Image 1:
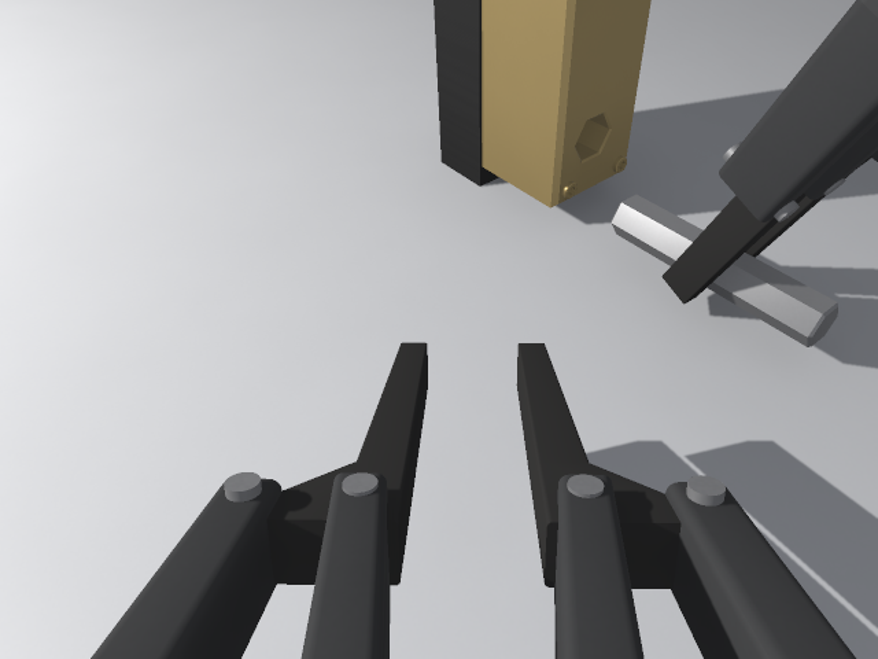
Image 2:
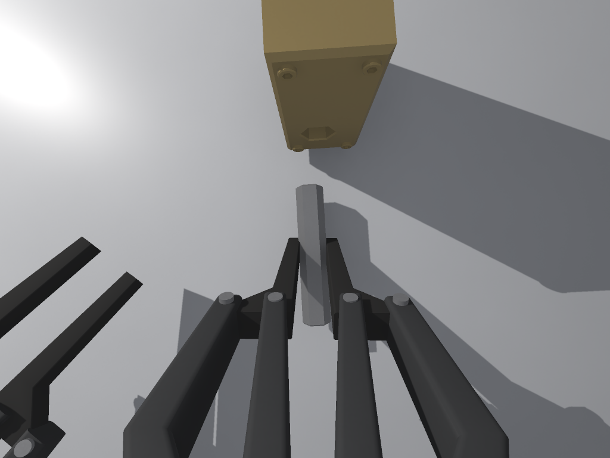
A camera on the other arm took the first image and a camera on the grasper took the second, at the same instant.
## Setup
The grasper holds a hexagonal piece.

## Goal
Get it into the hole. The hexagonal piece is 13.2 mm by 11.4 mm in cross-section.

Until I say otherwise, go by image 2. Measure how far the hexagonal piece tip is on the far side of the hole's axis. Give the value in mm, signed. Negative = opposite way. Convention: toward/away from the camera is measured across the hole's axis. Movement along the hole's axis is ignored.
15
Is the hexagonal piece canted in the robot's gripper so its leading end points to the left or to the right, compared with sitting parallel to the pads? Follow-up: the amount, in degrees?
3 degrees left
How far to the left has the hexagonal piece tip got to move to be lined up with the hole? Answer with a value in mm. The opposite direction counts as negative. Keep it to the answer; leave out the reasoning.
-5
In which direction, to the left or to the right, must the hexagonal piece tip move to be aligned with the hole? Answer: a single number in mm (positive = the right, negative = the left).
5
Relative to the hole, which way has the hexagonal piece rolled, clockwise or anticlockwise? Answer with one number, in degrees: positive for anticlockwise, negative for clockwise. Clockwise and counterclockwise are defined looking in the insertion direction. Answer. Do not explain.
0
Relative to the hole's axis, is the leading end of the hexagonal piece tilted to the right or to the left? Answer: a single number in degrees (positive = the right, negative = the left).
0
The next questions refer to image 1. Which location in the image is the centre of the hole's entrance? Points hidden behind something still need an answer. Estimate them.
(593, 137)
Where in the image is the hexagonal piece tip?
(624, 213)
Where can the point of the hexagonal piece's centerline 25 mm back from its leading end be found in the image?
(692, 252)
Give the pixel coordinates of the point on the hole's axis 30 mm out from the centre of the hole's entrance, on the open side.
(672, 177)
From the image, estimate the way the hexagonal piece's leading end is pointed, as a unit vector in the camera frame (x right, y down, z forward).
[-0.63, -0.52, 0.58]
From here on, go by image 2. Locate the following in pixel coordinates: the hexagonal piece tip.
(309, 186)
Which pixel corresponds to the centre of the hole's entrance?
(318, 134)
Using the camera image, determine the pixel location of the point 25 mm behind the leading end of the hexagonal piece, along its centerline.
(312, 238)
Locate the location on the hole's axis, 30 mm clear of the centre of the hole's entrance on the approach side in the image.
(322, 202)
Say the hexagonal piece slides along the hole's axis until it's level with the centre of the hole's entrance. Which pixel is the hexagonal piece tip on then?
(306, 147)
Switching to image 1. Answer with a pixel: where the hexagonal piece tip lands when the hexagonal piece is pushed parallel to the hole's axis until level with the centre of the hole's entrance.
(577, 186)
